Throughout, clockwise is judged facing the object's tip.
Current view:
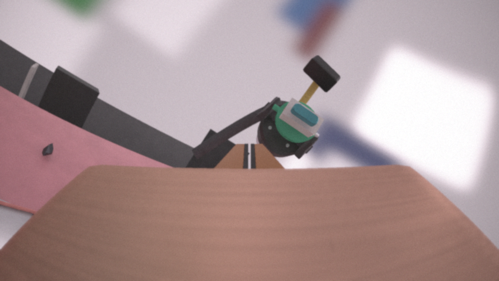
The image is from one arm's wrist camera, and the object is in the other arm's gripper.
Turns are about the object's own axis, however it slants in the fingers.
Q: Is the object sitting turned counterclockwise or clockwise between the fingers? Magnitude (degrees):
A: counterclockwise, 12°
